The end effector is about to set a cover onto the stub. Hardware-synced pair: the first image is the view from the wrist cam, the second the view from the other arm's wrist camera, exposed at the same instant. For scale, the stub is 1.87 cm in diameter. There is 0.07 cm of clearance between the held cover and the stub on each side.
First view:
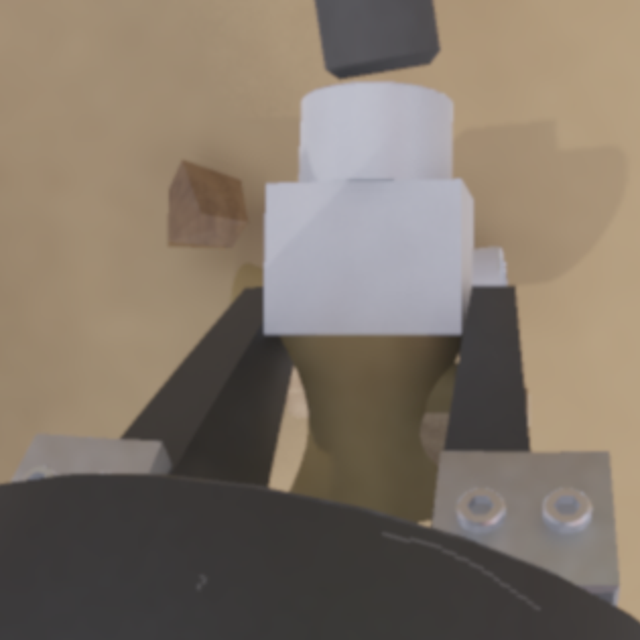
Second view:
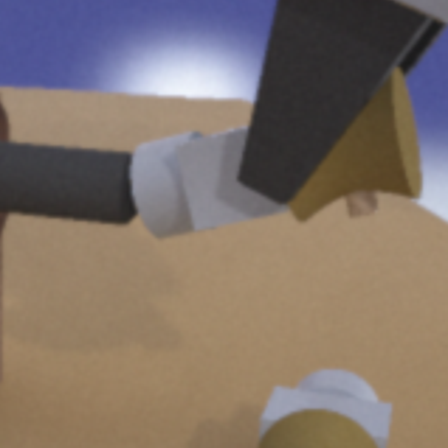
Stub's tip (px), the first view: x=384, y=72
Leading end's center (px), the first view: x=377, y=102
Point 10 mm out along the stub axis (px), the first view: x=394, y=133
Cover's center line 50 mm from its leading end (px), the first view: x=375, y=419
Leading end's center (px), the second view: x=152, y=192
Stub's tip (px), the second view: x=136, y=190
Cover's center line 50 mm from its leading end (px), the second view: x=349, y=147
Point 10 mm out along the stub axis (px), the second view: x=174, y=193
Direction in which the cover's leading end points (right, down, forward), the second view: [-0.89, 0.12, 0.43]
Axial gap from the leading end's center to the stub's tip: 4.6 mm
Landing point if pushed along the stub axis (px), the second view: x=134, y=190
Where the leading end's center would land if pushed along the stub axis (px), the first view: x=373, y=74

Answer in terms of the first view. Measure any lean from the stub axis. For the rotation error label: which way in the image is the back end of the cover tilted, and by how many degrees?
Left, 10.5°

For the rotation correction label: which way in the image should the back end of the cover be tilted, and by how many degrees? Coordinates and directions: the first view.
Right, 10.5°

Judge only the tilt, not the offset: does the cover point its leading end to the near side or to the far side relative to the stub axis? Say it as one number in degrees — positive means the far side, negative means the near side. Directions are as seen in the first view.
16.7

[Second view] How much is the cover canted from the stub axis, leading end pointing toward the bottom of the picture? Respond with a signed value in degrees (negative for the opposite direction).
16.6

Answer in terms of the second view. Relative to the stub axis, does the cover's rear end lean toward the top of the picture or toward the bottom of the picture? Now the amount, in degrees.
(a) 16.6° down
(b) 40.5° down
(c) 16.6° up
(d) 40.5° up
c
